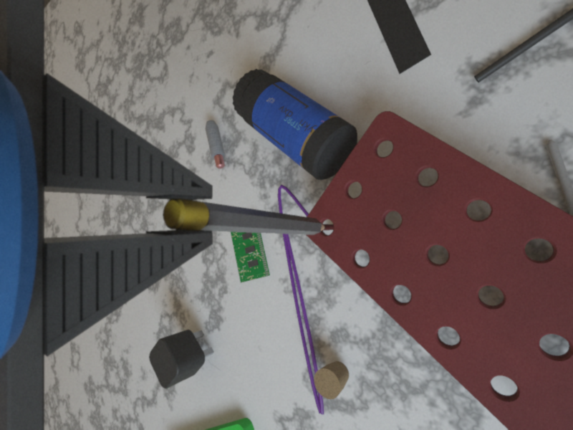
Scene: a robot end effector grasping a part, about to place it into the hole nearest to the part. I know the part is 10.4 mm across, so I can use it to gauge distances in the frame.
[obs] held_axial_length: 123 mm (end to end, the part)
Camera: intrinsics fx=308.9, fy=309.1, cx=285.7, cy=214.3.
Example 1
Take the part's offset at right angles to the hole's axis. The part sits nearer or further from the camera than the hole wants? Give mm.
Nearer, 5 mm.
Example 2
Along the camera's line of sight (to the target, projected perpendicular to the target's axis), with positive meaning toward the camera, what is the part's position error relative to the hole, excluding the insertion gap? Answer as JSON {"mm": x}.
{"mm": 5}
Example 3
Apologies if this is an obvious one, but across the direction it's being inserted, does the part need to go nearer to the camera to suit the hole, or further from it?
further
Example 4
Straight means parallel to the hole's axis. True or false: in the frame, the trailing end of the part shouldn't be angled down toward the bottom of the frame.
False
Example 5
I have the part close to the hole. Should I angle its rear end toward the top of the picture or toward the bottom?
Bottom
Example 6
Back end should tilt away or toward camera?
away
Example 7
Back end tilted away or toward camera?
toward
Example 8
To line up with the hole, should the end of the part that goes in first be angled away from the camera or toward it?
toward
